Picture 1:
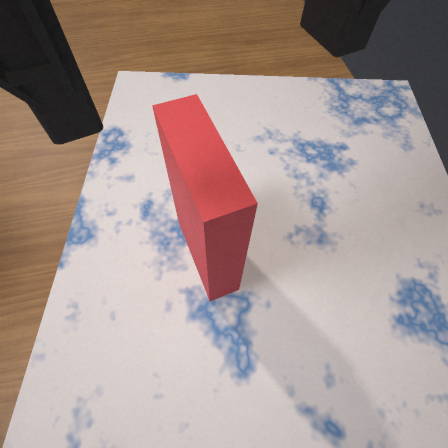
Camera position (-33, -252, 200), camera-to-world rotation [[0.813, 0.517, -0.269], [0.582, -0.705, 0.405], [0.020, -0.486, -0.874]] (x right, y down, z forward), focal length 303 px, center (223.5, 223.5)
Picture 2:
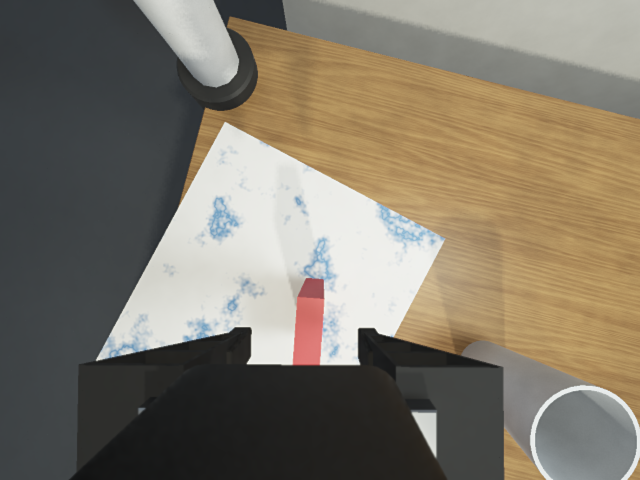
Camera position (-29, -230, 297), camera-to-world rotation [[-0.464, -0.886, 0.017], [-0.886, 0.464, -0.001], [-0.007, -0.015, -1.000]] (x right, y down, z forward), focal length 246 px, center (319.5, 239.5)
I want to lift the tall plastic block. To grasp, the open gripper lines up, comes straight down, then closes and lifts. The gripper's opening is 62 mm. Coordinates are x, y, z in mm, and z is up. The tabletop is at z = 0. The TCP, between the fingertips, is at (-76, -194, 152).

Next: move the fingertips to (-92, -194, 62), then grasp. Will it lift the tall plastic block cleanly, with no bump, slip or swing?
Yes.

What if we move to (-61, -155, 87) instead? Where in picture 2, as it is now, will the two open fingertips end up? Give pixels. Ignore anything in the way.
(224, 316) and (297, 317)

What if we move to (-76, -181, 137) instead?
(240, 342) and (336, 343)

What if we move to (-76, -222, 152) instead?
(294, 319) and (399, 320)

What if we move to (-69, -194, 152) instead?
(246, 330) and (351, 331)

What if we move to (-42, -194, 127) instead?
(239, 283) and (328, 283)

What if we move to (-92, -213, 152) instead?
(293, 351) and (399, 351)

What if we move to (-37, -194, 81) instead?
(254, 270) and (324, 270)
